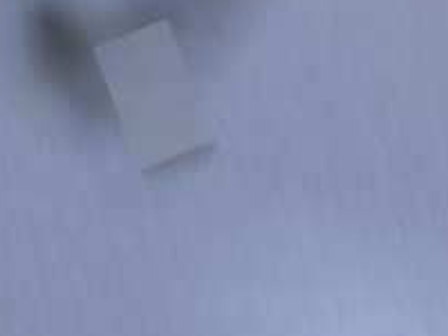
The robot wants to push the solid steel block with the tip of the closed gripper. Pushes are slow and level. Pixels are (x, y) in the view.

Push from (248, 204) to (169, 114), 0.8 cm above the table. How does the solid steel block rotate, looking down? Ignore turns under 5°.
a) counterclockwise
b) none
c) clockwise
b
